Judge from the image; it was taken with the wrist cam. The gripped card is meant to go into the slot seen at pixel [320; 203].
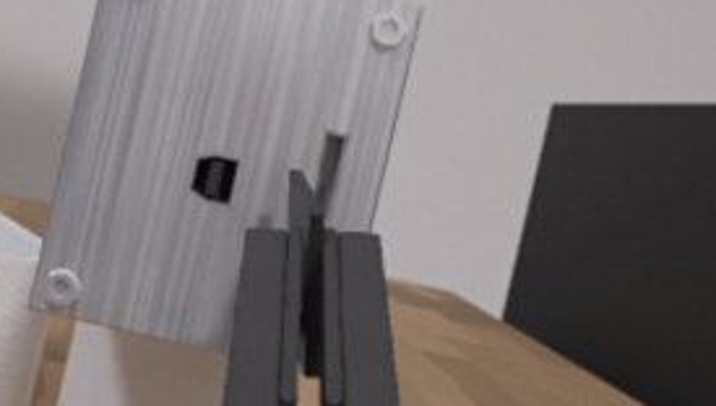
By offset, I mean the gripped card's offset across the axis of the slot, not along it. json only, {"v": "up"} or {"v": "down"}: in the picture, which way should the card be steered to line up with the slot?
{"v": "up"}
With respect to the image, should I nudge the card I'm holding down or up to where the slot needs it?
up
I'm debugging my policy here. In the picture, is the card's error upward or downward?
Downward
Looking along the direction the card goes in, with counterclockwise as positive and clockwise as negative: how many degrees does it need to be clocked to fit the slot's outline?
-12°
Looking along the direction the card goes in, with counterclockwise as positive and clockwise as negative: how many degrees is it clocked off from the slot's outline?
12°
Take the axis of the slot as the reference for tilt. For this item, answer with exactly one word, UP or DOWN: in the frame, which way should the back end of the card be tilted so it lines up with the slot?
UP
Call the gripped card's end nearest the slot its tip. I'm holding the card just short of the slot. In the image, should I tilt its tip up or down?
Down
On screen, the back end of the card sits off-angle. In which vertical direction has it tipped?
Down
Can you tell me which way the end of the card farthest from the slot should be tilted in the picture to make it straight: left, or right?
Left
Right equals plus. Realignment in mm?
5.7 mm
